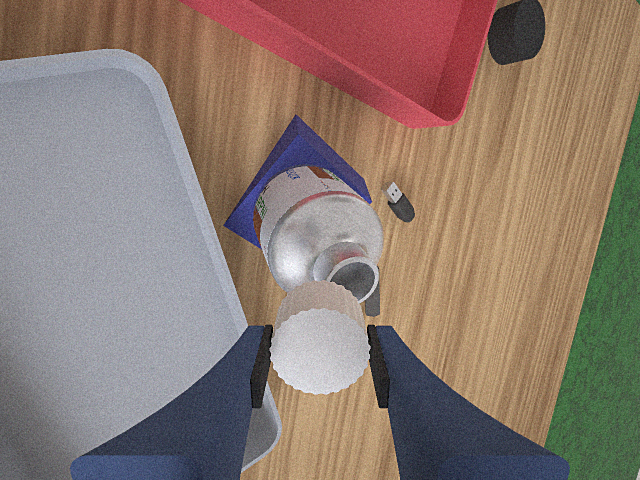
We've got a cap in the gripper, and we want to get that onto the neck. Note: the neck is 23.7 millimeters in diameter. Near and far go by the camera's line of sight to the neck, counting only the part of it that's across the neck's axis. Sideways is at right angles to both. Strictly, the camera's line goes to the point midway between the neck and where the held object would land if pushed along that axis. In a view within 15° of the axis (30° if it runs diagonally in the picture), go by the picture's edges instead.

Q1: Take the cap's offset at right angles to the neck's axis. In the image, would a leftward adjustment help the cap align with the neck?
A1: No
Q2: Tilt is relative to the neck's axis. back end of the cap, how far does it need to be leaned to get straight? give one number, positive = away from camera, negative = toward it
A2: +19°
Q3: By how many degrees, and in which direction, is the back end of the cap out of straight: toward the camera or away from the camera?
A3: 19°, toward the camera
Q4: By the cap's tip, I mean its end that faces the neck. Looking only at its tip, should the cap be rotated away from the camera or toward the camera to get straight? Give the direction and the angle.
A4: Toward the camera, 19°
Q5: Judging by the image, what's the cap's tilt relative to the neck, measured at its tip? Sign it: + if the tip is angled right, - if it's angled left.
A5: 12°
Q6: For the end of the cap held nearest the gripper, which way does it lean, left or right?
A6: left
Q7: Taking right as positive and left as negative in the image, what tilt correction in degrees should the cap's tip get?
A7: -12°
